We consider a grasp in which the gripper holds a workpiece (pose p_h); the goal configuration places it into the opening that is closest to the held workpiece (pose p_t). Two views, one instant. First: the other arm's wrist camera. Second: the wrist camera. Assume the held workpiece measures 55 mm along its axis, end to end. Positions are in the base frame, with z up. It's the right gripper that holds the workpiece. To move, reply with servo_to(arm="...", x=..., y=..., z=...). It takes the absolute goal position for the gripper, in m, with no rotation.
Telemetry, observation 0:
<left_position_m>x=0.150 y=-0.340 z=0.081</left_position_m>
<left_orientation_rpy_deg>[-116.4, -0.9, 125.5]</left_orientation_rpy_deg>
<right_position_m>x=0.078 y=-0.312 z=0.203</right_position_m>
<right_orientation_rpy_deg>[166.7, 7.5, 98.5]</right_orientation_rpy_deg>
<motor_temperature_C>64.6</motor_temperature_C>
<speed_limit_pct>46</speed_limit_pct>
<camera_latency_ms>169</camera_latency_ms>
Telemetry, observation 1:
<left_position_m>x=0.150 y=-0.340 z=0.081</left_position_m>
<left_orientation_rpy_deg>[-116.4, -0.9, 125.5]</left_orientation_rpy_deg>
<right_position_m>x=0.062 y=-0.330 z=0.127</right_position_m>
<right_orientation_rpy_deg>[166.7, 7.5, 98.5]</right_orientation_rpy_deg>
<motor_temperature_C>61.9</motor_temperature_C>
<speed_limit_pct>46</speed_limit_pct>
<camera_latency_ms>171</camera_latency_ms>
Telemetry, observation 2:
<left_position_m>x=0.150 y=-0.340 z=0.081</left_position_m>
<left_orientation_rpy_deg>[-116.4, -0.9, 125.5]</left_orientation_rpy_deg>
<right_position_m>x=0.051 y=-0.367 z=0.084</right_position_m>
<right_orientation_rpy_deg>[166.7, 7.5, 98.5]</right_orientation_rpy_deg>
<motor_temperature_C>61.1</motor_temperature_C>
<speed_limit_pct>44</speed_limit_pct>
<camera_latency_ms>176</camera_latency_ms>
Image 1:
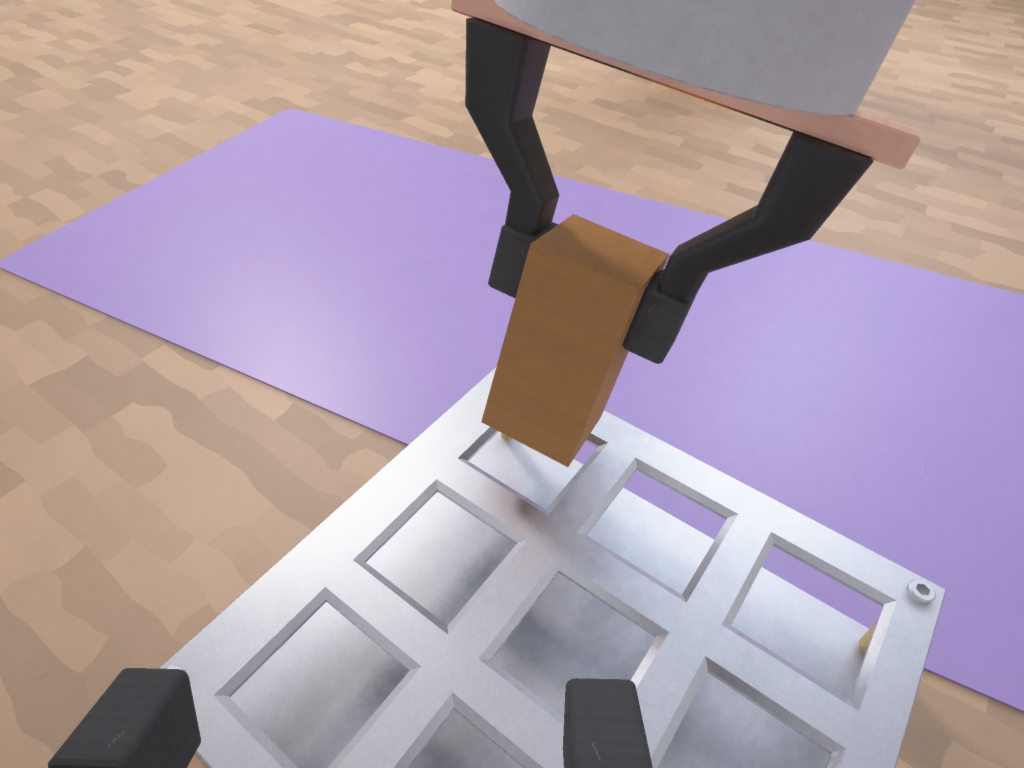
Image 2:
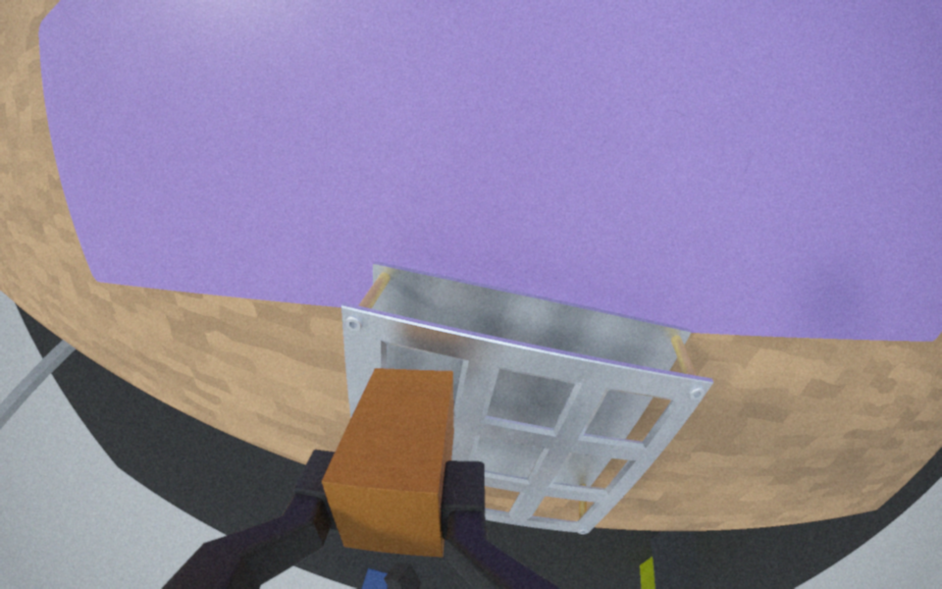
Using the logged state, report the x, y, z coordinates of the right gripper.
x=0.051 y=-0.367 z=0.084
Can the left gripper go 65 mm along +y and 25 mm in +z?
servo_to(arm="left", x=0.150, y=-0.275, z=0.106)
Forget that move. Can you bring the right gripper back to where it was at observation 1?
servo_to(arm="right", x=0.062, y=-0.330, z=0.127)
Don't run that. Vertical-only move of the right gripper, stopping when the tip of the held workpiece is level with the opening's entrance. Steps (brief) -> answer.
Now at x=0.051 y=-0.367 z=0.084
Move by x=0.000 y=0.000 z=-0.012
x: 0.051 + 0.000 = 0.051
y: -0.367 + 0.000 = -0.367
z: 0.084 - 0.012 = 0.072
So: servo_to(arm="right", x=0.051, y=-0.367, z=0.072)
